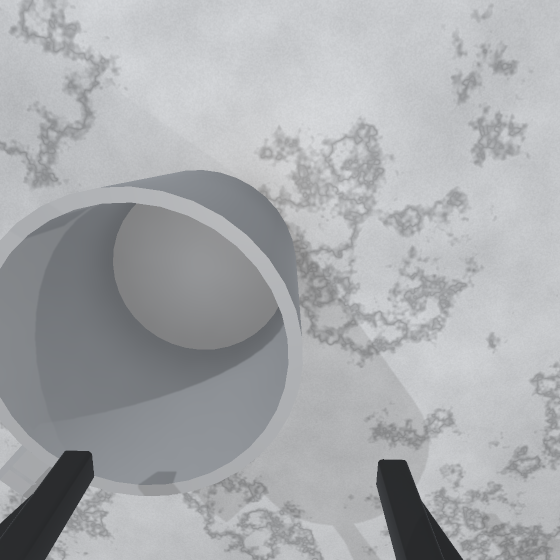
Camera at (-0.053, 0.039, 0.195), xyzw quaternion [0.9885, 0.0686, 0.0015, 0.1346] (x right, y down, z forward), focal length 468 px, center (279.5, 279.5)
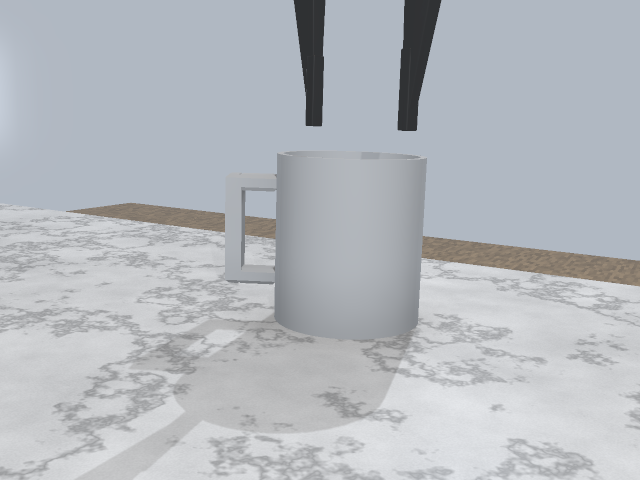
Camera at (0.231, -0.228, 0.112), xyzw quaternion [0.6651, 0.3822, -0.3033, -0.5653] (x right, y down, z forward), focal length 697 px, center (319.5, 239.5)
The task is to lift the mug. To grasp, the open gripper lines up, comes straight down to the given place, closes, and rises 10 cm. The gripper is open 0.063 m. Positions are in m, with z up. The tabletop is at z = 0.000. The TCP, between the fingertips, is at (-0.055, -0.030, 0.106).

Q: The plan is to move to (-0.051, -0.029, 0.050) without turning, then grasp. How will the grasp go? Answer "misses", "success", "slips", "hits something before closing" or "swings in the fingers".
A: success

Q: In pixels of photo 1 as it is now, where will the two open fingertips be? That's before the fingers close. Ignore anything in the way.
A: (171, 356) and (358, 361)

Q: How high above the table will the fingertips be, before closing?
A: 0.050 m
